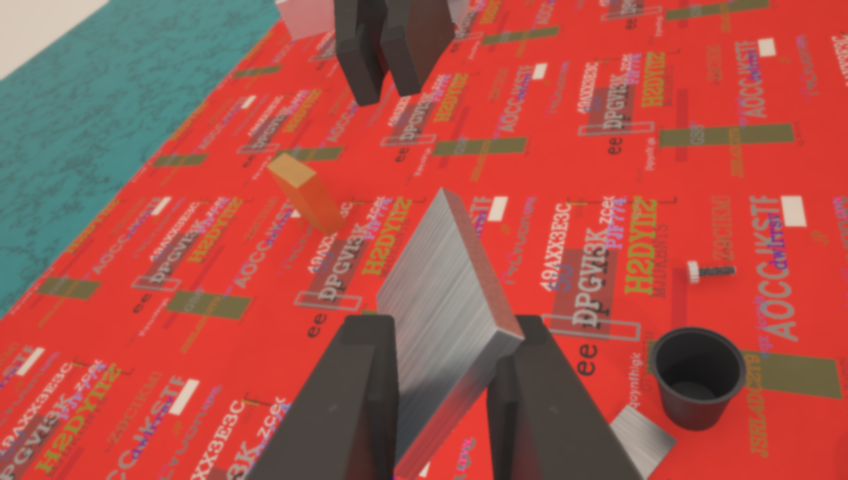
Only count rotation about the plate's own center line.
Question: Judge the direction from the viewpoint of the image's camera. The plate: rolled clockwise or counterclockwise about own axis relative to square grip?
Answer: clockwise
